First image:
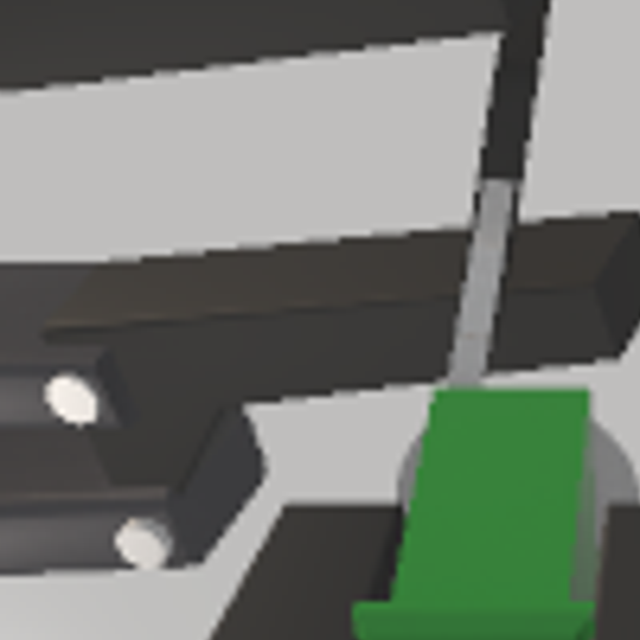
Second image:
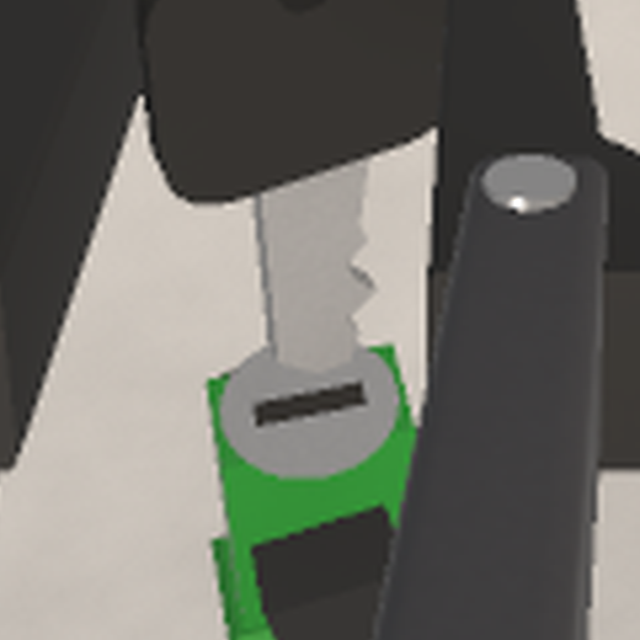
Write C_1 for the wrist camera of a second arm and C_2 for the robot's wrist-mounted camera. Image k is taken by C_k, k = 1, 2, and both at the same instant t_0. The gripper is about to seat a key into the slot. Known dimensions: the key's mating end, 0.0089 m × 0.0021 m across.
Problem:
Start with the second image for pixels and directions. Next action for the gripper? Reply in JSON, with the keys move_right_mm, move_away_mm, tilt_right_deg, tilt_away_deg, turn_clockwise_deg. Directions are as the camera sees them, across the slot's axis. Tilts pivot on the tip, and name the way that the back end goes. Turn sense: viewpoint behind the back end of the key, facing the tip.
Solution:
{"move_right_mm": -1.9, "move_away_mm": 4.1, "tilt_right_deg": 0, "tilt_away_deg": 0, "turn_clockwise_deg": 11}
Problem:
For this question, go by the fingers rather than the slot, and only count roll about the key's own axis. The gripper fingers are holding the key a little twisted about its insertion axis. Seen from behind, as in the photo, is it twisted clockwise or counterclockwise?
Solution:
Counterclockwise
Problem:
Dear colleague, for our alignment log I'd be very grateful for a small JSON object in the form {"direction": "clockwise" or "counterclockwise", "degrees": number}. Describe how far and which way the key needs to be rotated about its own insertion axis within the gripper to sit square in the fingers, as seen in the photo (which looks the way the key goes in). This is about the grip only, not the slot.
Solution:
{"direction": "clockwise", "degrees": 25.1}
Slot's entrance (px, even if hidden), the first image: [518, 502]
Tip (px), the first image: [463, 392]
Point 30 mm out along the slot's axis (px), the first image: [549, 274]
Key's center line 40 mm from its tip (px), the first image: [510, 130]
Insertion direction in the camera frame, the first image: [0.00, 0.58, -0.82]
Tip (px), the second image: [328, 357]
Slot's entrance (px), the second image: [309, 404]
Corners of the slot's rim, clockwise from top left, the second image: [252, 403], [361, 381], [367, 404], [256, 427]
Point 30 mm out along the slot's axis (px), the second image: [286, 156]
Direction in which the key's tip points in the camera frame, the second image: [-0.02, 0.75, 0.66]
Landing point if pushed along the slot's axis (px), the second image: [335, 441]
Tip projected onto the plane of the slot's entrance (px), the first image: [447, 482]
